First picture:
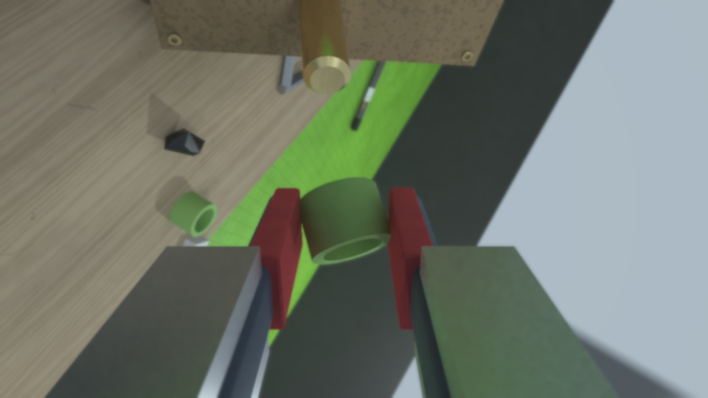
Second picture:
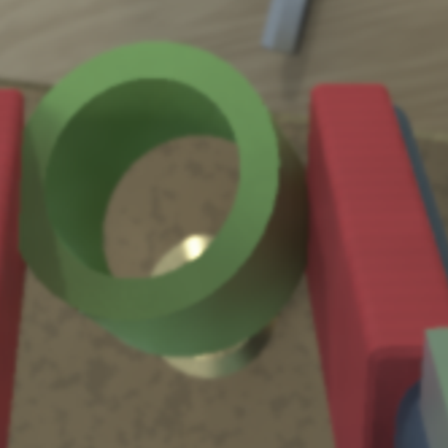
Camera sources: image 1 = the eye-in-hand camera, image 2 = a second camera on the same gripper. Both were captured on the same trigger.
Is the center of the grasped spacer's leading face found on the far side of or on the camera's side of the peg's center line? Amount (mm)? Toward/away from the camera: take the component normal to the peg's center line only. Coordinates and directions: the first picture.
Far side, 8 mm

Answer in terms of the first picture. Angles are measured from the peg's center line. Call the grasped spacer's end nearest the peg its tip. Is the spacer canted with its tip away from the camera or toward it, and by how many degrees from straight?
Tip toward the camera, 14.3°
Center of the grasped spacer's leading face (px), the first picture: (336, 195)
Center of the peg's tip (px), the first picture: (327, 80)
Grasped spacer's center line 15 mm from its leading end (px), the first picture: (352, 247)
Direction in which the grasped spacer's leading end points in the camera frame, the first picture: [-0.29, -0.90, 0.32]
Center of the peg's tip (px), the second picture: (209, 306)
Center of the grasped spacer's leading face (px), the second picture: (191, 225)
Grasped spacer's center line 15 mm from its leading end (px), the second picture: (143, 177)
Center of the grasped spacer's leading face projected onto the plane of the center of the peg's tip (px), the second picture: (213, 229)
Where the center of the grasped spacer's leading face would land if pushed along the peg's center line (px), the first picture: (327, 100)
